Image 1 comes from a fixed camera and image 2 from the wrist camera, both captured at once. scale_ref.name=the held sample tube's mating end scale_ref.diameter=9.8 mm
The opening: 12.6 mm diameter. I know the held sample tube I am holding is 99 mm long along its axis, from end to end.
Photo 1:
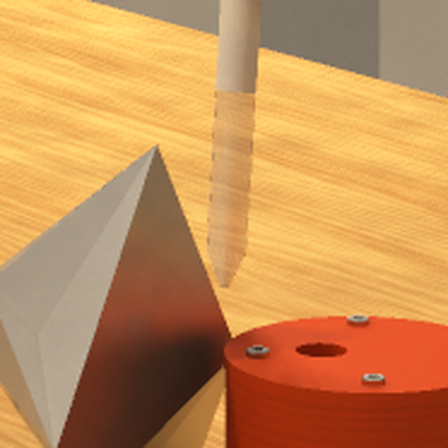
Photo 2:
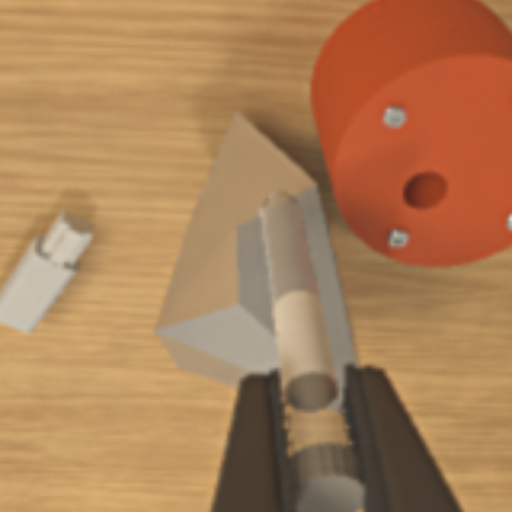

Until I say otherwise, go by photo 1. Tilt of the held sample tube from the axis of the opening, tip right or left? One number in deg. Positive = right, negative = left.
-4

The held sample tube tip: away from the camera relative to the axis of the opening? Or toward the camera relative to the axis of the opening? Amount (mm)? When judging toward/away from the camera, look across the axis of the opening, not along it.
away, 33 mm

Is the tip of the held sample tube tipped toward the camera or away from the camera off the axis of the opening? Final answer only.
toward

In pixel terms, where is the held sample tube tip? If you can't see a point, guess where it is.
(224, 285)

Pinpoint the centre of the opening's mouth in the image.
(321, 350)

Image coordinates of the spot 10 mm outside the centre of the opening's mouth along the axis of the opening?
(321, 310)

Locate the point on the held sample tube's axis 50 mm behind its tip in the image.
(236, 85)

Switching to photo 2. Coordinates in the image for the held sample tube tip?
(278, 194)

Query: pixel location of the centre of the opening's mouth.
(425, 190)

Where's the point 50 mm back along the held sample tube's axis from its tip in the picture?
(298, 314)

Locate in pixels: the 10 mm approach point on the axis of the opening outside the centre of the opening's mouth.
(434, 213)

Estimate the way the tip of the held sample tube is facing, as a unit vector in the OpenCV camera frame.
[-0.02, -0.61, 0.79]

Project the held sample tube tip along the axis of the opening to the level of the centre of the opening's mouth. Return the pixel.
(275, 178)

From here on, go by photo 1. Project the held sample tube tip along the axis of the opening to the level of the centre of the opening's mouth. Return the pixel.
(224, 312)

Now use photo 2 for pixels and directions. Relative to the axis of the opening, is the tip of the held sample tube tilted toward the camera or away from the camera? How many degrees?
away, 7 degrees

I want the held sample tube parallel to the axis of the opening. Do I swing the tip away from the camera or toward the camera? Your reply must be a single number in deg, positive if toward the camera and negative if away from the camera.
7
